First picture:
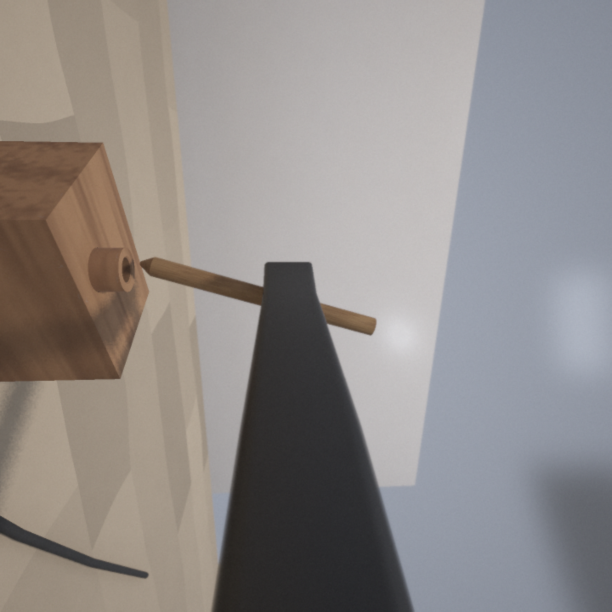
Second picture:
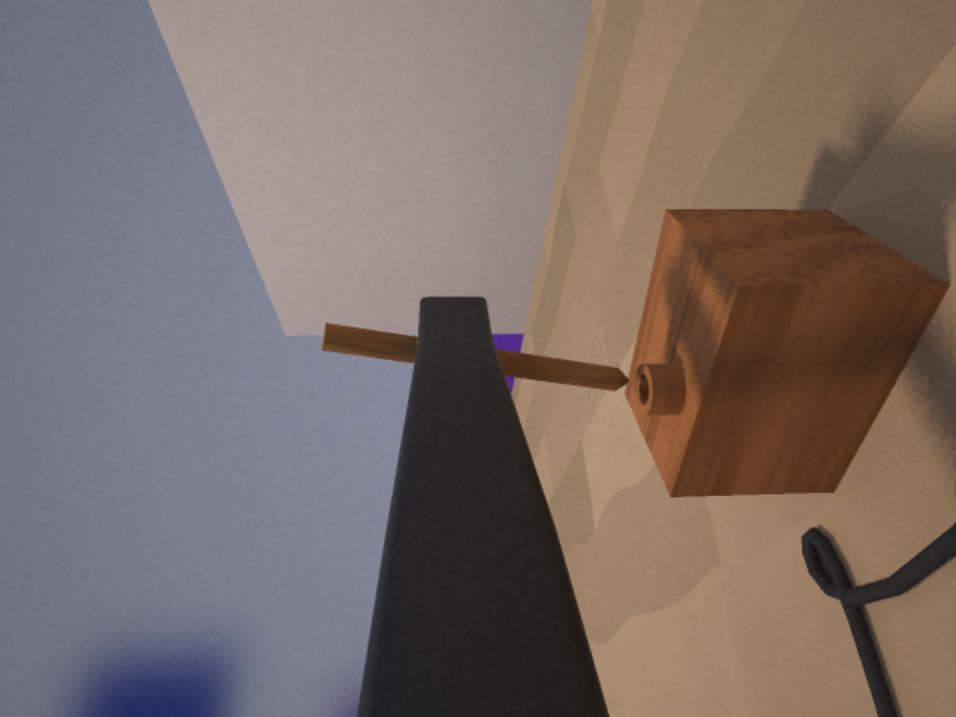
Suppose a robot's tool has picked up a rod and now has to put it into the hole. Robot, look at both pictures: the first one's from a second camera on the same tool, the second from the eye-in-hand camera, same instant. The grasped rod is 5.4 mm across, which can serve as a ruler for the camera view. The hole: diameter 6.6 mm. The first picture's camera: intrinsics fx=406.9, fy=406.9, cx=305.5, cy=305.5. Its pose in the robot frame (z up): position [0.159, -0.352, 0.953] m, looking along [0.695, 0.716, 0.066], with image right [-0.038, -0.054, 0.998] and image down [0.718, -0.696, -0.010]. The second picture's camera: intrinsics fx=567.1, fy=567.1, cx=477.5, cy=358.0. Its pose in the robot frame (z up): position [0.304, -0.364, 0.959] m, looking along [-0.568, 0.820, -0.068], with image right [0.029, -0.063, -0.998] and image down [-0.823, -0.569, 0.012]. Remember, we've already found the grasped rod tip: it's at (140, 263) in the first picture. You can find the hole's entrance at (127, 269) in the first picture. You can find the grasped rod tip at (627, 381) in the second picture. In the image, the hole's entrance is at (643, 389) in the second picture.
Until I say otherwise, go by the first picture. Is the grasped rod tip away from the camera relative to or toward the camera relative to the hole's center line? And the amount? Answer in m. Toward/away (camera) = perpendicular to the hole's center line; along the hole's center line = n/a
Away, 0.003 m
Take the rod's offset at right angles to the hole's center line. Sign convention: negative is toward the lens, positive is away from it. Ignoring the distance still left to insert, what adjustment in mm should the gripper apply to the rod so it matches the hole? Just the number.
-3
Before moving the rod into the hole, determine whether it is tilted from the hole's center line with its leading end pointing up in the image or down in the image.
Up
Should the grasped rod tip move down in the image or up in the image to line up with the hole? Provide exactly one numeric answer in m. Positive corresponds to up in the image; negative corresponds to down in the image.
-0.002
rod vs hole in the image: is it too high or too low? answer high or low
high
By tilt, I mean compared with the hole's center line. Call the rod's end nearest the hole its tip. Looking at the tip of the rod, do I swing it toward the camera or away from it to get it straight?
Away
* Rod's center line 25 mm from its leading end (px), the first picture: (232, 288)
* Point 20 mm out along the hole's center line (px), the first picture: (204, 269)
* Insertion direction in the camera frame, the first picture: [-1.00, 0.01, -0.07]
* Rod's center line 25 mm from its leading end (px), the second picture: (526, 366)
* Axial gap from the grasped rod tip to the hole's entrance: 0.003 m
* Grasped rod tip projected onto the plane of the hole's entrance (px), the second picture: (639, 380)
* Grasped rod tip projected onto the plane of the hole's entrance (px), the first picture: (130, 263)
